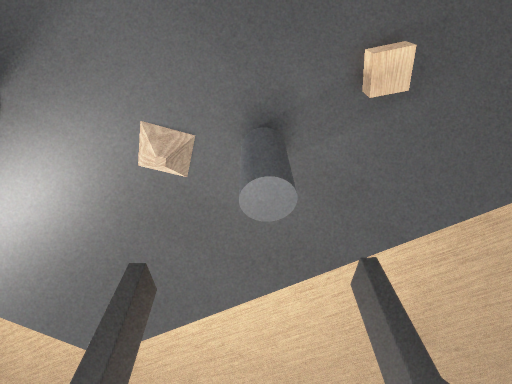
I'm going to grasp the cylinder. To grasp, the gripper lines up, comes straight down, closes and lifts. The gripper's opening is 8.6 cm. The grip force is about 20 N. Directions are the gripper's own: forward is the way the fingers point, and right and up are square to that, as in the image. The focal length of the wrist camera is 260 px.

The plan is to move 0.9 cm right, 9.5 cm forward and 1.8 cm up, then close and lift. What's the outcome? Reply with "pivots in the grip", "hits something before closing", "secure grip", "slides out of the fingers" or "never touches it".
never touches it
